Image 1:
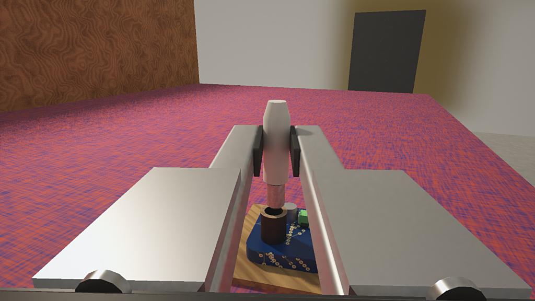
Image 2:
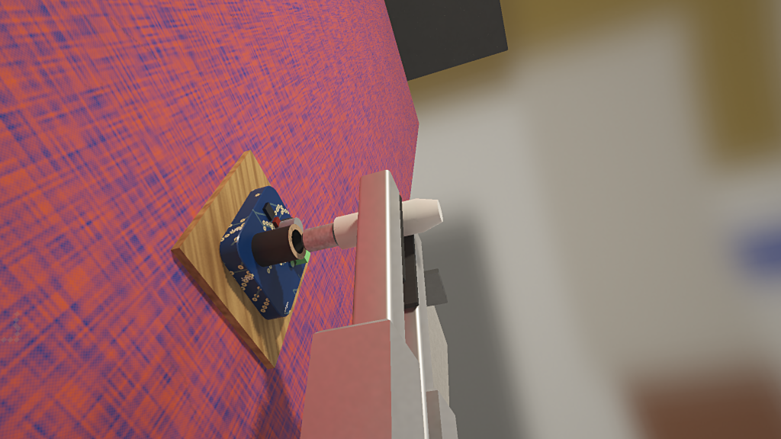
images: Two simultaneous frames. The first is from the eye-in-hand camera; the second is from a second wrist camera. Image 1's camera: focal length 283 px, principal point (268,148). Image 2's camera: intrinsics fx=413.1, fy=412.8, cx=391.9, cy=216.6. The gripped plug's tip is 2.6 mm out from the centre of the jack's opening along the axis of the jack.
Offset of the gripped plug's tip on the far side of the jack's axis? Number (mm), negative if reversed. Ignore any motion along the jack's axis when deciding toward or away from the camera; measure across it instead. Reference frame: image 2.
0.6
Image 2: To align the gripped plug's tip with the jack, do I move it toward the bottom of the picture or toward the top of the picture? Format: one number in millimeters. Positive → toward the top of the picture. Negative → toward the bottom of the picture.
0.5
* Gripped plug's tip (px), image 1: (275,206)
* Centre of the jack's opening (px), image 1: (273,210)
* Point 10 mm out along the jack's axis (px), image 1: (274,192)
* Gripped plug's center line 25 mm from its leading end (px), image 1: (276,157)
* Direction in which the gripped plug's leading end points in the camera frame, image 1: [-0.01, 0.95, 0.32]
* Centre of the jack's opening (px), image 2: (297,241)
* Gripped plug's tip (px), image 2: (305,241)
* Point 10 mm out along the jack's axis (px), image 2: (322,235)
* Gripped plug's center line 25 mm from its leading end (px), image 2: (369,226)
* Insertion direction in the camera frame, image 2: [-0.95, 0.22, 0.22]
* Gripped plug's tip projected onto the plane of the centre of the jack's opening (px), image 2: (298,242)
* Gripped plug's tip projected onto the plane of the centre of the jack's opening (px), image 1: (275,210)
